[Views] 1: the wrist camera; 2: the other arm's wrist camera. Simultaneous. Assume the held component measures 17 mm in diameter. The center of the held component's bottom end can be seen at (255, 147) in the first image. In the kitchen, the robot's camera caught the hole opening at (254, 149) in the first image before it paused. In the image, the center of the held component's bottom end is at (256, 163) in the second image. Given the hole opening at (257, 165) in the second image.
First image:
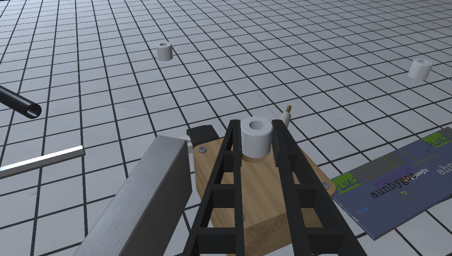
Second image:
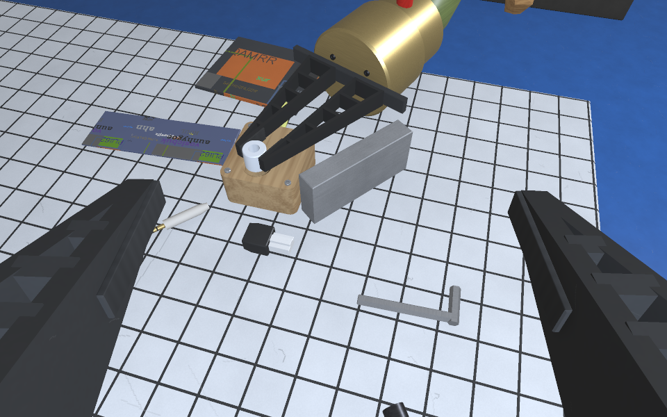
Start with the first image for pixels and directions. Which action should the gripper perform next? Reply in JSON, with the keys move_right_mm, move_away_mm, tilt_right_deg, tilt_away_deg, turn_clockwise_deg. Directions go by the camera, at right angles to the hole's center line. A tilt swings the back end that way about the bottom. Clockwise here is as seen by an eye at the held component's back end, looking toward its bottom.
{"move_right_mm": -0.5, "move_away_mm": 0.2, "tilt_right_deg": 0, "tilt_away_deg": 0, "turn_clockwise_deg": 0}
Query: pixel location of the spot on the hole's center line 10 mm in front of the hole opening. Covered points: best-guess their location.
(255, 135)
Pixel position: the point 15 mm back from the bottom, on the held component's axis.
(256, 126)
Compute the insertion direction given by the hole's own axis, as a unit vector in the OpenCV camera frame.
[0.00, 0.79, 0.61]
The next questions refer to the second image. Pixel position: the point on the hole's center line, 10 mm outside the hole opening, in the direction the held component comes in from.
(255, 155)
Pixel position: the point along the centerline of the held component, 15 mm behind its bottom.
(254, 148)
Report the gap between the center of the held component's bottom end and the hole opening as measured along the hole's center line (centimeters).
0.16 cm
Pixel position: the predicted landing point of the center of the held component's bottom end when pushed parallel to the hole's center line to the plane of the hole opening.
(257, 164)
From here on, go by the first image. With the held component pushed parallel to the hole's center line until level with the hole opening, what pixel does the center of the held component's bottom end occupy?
(255, 149)
